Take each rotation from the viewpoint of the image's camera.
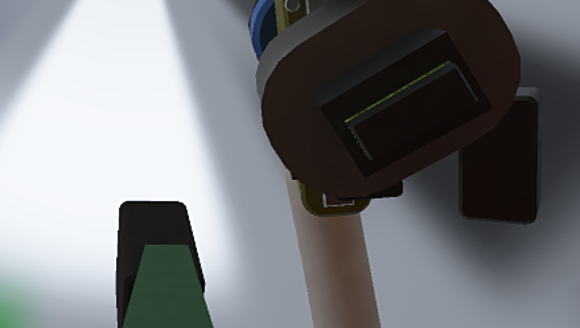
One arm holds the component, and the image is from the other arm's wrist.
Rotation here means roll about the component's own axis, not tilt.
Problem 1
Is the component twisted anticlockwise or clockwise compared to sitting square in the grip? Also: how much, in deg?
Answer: 26° anticlockwise
